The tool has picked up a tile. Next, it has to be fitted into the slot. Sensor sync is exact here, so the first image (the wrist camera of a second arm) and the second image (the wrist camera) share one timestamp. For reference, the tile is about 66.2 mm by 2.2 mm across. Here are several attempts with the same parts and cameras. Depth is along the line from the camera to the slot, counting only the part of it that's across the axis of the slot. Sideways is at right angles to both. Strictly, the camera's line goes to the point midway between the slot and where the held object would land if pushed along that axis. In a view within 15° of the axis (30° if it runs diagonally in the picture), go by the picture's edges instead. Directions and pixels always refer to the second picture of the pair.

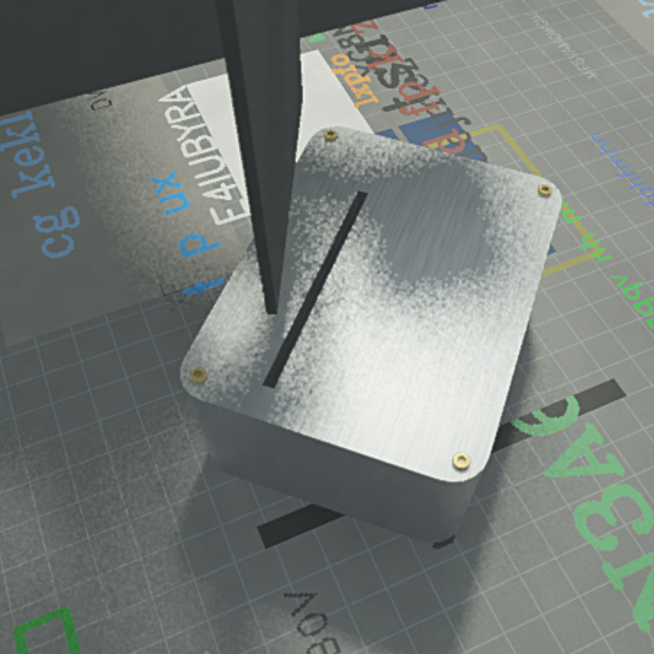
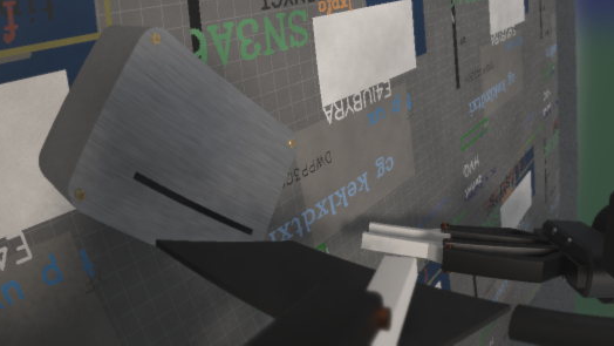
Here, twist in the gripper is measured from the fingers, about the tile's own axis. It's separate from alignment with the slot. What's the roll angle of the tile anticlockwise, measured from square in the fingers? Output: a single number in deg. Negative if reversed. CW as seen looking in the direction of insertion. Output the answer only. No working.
-20
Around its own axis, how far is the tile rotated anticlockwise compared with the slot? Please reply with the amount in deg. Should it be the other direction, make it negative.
17
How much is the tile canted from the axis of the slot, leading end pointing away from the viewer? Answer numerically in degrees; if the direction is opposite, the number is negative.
0
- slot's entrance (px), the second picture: [198, 207]

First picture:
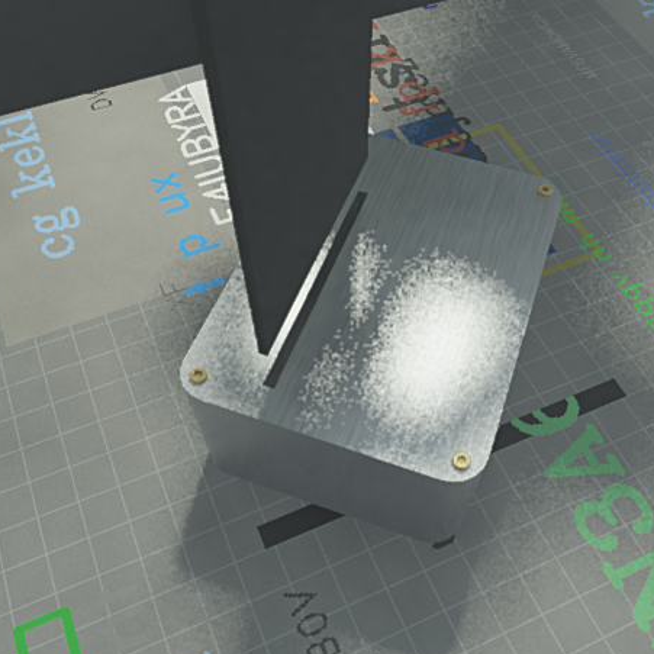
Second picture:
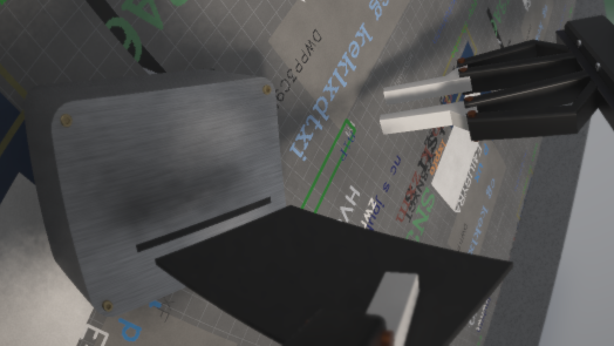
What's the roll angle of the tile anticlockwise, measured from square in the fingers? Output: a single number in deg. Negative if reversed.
0
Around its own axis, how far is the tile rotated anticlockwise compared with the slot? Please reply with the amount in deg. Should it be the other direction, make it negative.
0
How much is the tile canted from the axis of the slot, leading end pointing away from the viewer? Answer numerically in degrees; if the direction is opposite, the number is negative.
0
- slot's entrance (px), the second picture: [209, 223]

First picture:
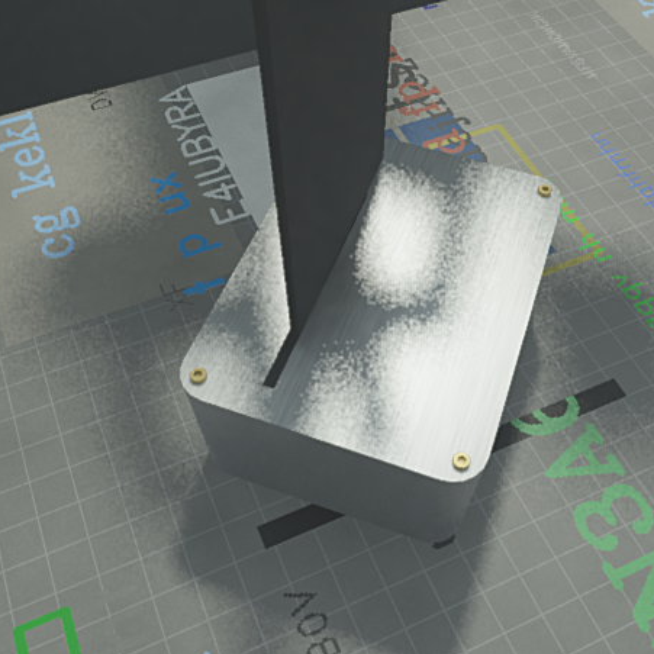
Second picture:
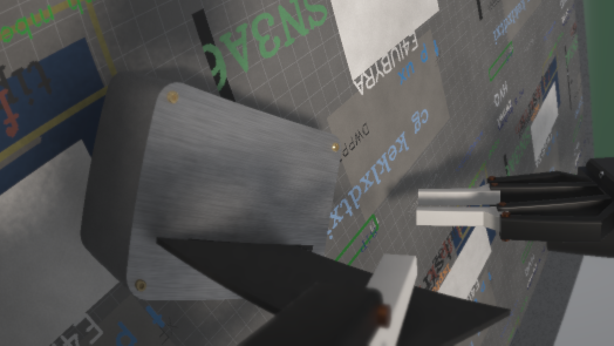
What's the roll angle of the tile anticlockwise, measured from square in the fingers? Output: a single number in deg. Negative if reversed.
-22
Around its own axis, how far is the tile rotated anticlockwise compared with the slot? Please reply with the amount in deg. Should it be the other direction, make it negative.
1
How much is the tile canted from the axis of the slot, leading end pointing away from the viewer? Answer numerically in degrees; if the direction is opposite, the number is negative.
0
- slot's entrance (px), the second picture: [257, 247]
